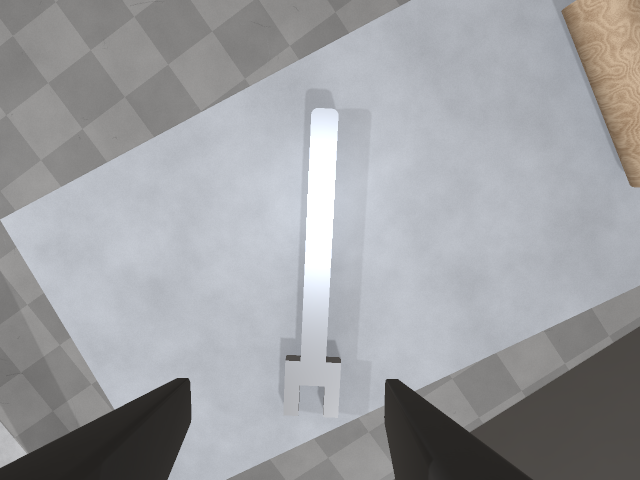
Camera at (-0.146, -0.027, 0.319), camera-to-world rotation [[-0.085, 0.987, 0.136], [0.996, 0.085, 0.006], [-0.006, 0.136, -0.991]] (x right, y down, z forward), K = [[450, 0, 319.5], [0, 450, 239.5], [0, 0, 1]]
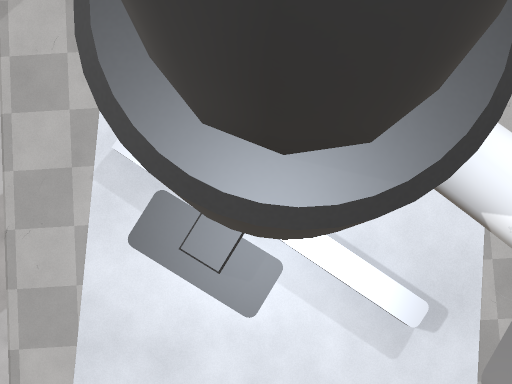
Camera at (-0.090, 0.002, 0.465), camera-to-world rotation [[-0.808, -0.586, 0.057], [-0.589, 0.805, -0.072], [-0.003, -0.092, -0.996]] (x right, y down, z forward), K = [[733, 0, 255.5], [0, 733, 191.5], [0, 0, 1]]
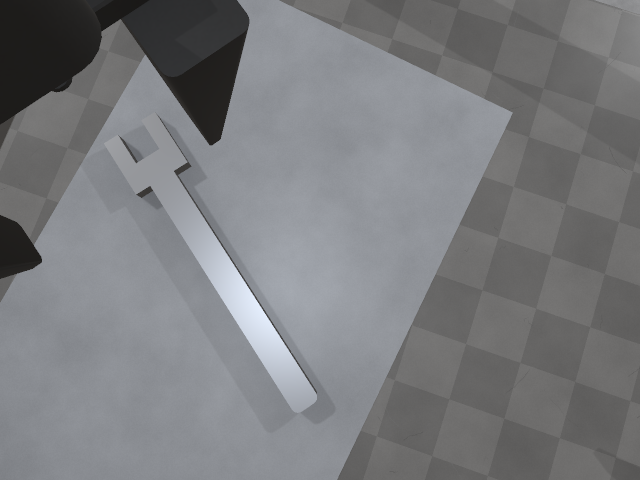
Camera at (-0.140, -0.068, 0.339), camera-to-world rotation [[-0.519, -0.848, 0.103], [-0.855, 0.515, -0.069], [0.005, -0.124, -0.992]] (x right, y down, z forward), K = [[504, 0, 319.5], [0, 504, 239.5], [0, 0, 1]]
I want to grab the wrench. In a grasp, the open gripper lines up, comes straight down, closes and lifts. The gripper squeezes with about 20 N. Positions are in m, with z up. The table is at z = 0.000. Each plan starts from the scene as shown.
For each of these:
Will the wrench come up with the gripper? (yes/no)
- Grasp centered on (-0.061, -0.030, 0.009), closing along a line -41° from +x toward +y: no
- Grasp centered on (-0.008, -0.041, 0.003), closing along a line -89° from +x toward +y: no
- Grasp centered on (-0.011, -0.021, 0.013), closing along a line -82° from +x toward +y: no
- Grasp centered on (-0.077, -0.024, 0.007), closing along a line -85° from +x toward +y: yes
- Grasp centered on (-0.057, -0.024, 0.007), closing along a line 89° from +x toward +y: yes
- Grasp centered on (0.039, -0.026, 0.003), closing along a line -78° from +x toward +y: no
